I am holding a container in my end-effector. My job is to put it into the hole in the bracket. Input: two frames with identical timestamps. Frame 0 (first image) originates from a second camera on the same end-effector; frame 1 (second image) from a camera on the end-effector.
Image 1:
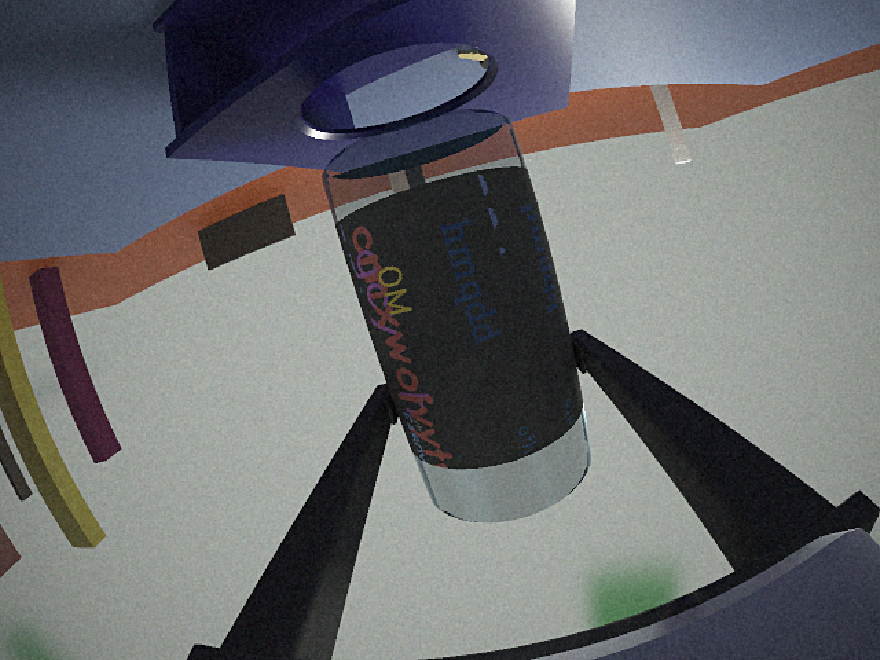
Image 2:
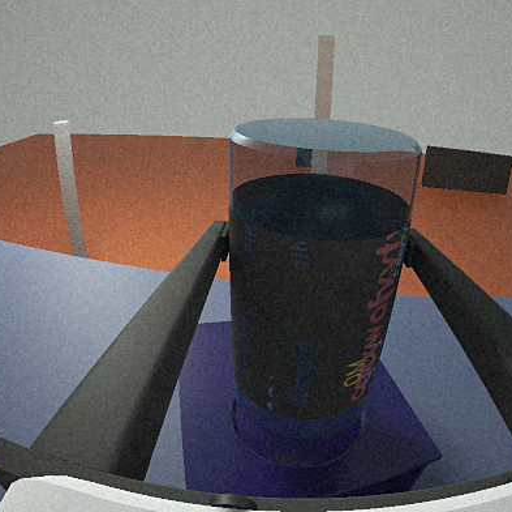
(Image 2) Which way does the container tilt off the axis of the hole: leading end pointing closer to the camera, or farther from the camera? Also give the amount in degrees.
0 degrees
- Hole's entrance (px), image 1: (398, 98)
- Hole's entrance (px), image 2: (299, 411)
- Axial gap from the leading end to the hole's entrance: 18.5 mm
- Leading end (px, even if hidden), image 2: (301, 388)
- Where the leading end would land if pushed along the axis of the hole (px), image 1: (400, 98)
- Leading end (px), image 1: (415, 147)
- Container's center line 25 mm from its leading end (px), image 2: (305, 351)
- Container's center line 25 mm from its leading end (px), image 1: (438, 219)
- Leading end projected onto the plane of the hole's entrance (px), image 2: (298, 411)
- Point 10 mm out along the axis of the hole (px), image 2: (300, 399)
